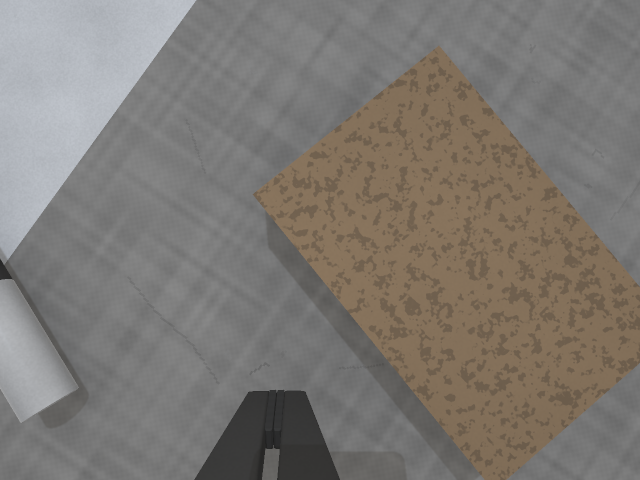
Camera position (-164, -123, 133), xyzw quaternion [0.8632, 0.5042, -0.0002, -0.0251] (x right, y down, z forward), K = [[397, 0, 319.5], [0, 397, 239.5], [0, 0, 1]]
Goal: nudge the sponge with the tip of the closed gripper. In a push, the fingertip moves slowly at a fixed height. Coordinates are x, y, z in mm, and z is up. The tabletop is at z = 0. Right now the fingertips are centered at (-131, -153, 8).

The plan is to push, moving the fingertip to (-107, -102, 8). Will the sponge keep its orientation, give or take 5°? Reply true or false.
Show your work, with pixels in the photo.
The push goes from (277, 398) to (456, 383).
In the photo, it goes mostly right.
The center of mass is at (447, 262). Projected to the push's height, it's at (441, 262).
The push's line passes below the center of mass.
Pushing right, below the center of mass, turns it counterclockwise.
Answer: false
